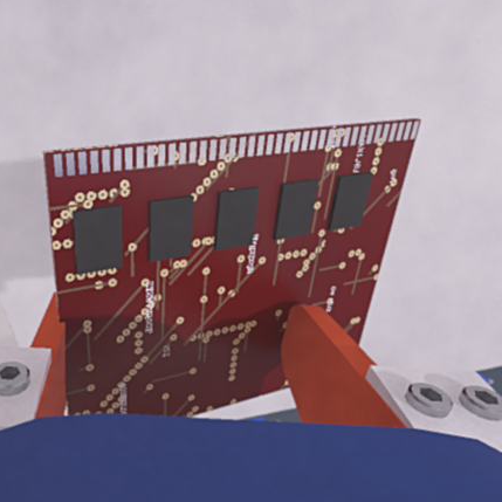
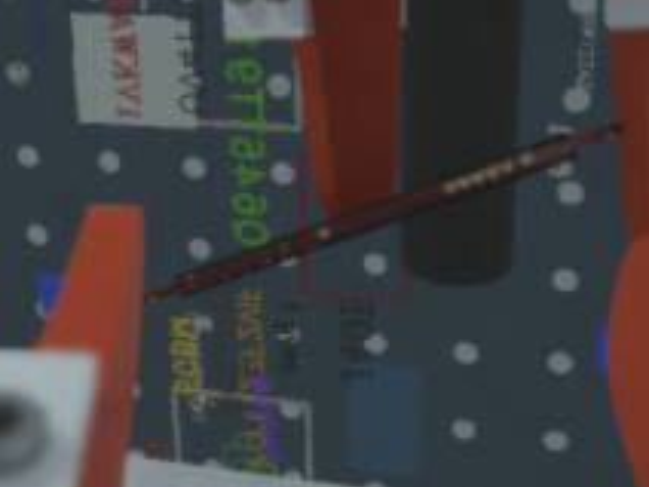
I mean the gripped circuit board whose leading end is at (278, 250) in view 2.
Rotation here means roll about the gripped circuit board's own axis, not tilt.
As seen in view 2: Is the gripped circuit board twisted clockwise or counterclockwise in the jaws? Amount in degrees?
counterclockwise, 21°
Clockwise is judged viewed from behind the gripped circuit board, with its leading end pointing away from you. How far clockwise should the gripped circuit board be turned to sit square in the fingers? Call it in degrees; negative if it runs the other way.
-21
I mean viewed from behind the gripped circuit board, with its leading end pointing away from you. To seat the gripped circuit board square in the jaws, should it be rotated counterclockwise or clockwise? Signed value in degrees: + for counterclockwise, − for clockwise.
21
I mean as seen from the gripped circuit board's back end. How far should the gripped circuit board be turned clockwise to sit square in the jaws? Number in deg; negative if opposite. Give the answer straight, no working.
-21
